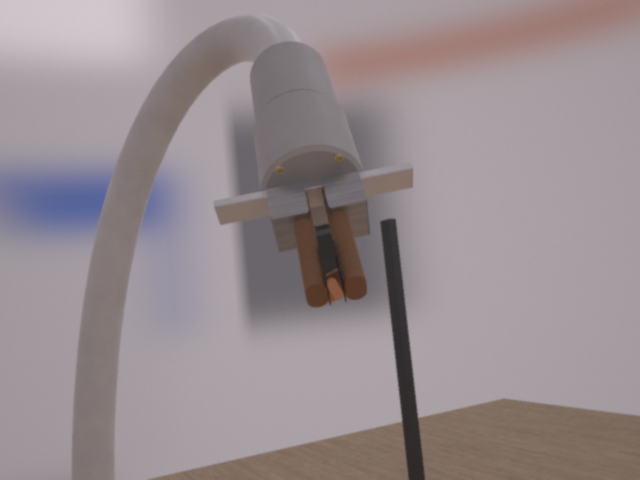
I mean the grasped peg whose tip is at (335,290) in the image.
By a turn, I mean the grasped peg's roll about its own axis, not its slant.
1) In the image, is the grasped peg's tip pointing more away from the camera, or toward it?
Toward

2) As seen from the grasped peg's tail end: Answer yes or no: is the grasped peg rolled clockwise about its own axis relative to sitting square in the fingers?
Yes

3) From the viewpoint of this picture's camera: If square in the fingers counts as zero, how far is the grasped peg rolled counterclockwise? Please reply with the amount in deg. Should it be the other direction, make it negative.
18

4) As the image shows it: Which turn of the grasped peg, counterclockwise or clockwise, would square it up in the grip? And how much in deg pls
Clockwise, 18°
